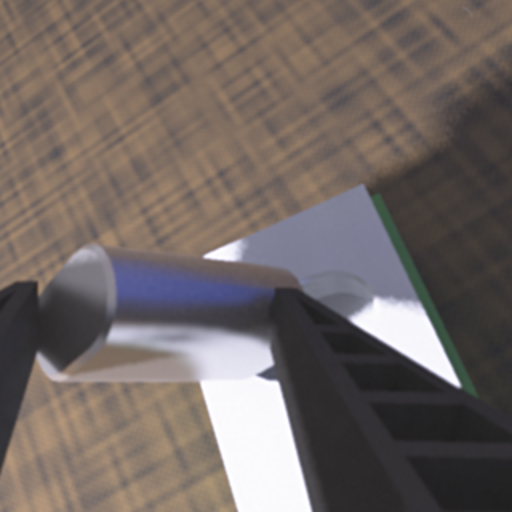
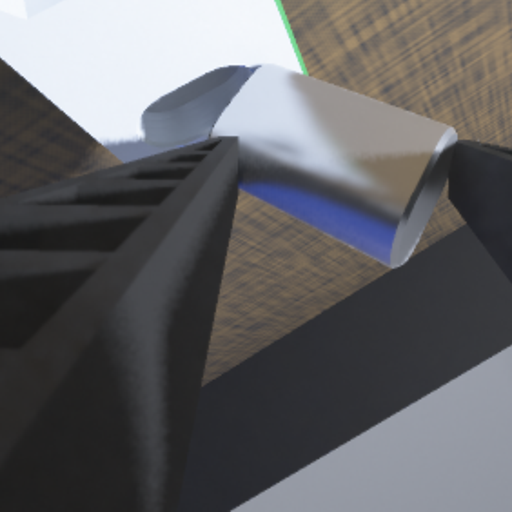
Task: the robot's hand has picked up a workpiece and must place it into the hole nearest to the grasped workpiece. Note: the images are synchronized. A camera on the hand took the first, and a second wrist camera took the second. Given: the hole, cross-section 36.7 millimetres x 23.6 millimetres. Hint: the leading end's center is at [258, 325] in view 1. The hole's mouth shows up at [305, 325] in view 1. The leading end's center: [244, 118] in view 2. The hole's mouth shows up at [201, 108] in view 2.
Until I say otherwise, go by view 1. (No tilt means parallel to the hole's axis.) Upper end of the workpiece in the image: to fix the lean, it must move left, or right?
right
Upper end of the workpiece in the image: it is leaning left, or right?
left
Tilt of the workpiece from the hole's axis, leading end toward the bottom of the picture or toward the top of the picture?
Up
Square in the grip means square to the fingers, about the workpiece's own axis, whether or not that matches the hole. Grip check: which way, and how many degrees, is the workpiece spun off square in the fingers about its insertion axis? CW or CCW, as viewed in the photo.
CCW 24°
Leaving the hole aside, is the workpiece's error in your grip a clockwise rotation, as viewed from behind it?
No
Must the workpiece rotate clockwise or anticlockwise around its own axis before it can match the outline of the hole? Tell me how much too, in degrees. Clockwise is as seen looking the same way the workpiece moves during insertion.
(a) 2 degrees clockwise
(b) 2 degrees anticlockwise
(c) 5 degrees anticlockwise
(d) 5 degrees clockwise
c
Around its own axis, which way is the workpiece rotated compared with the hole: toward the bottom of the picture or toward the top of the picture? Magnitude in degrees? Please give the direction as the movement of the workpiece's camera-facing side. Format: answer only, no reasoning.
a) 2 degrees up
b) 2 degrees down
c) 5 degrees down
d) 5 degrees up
c
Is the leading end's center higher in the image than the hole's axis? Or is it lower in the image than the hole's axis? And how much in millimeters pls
Lower, 2 mm
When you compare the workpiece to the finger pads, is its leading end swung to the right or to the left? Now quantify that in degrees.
Right, 56 degrees
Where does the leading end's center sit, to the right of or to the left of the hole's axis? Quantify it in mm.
Left, 10 mm
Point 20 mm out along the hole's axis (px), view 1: [285, 297]
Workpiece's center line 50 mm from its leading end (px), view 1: [84, 315]
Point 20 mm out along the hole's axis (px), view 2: [224, 162]
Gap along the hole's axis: 10 mm
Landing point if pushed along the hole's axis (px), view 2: [232, 93]
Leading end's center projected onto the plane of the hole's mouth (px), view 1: [269, 337]
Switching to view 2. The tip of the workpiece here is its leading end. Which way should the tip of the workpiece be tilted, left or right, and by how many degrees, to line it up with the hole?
Right, 34 degrees
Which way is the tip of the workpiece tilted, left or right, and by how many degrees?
Left, 34 degrees
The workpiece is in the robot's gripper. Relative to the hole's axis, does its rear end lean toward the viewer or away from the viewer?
Toward
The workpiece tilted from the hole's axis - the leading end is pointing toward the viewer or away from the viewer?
Away
